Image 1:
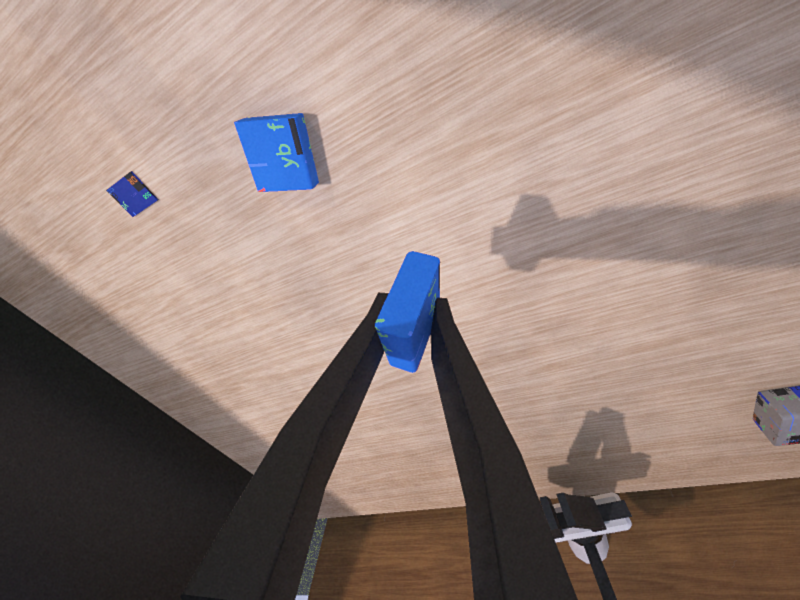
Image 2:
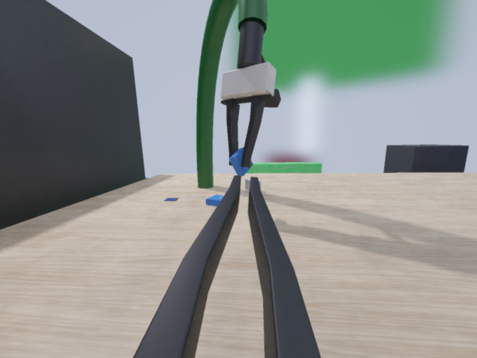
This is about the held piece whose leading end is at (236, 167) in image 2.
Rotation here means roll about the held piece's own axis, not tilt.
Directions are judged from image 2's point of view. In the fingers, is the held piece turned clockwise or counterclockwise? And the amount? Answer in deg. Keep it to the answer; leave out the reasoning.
15 degrees counterclockwise
